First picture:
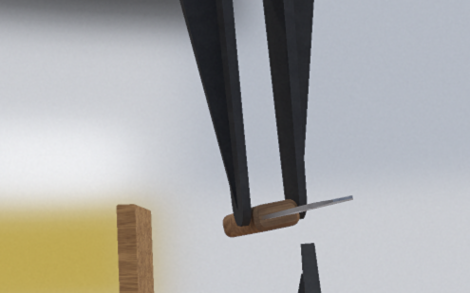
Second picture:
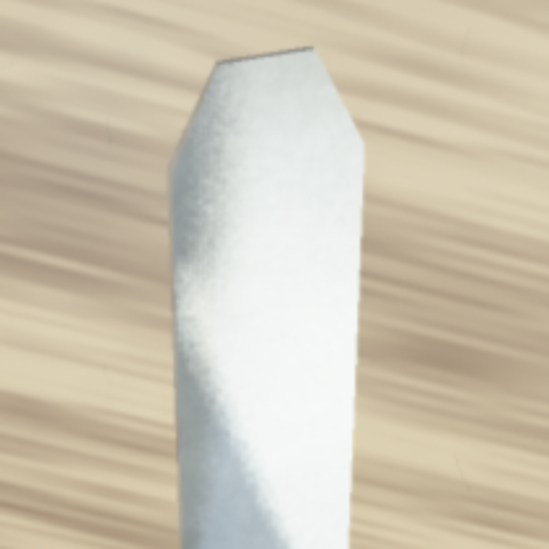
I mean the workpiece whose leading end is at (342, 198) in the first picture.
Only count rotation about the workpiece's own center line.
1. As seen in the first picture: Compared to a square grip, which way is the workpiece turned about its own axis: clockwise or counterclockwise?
counterclockwise
